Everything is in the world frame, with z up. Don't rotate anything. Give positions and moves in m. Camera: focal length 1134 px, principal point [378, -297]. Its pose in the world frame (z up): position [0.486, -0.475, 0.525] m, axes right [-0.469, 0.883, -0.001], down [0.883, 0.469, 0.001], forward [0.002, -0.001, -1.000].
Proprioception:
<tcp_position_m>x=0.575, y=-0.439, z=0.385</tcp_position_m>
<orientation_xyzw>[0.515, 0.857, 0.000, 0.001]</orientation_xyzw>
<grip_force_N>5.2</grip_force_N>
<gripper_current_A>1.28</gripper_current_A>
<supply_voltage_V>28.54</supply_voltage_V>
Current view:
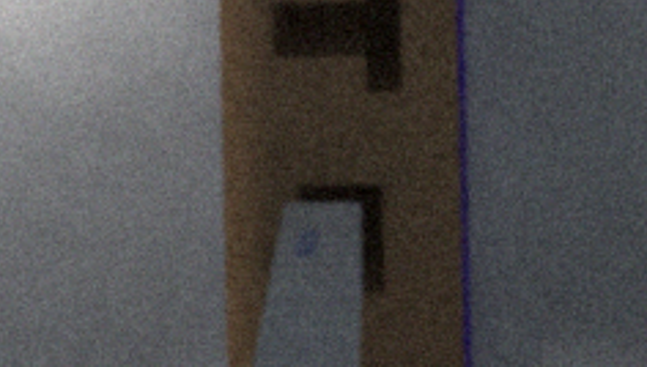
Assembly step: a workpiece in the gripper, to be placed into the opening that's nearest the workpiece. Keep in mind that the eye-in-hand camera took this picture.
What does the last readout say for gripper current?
1.28 A

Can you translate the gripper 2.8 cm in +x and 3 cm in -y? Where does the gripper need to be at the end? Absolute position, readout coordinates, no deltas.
x=0.603, y=-0.469, z=0.385
